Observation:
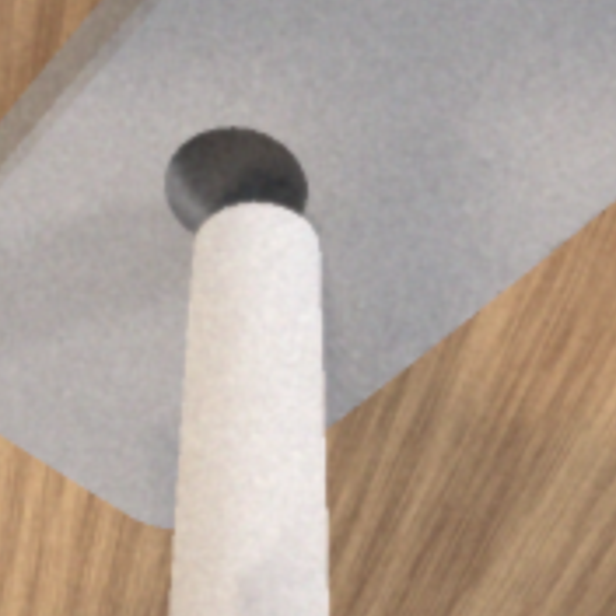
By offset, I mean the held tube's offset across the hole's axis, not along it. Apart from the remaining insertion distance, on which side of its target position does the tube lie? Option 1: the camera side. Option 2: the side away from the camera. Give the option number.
2
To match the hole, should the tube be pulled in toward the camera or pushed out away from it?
Pulled in
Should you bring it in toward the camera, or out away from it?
In toward the camera
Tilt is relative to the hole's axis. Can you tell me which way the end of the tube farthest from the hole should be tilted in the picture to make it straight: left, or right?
Left
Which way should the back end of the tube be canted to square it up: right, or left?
It should be canted left.
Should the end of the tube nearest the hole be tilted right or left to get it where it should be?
right
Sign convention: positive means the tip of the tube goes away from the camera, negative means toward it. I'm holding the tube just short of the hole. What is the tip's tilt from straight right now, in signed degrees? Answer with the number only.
-10
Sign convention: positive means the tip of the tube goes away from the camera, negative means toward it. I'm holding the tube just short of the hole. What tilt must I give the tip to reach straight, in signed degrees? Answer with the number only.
10
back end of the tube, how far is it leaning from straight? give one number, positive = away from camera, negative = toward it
+10°
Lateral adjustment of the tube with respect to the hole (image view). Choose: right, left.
Left
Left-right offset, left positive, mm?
-3 mm
